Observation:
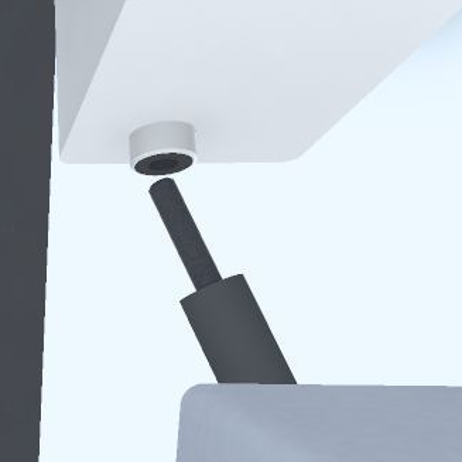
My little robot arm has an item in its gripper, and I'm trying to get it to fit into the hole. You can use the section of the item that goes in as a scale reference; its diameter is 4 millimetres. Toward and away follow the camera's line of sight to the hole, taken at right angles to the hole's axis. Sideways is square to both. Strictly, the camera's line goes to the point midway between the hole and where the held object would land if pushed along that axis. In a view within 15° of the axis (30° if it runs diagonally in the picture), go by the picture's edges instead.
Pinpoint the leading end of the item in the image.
(159, 182)

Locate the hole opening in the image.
(163, 164)

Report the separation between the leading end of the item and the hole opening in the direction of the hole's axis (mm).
2 mm

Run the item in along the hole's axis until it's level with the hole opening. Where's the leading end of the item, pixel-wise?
(158, 171)

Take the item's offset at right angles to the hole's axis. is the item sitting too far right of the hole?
no

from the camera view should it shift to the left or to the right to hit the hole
to the right

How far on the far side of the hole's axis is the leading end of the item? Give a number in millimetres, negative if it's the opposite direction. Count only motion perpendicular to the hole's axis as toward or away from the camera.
2

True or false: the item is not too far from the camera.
False

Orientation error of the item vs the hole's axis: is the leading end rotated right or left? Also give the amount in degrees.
left, 21°

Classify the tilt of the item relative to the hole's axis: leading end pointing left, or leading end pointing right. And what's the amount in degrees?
left, 21°
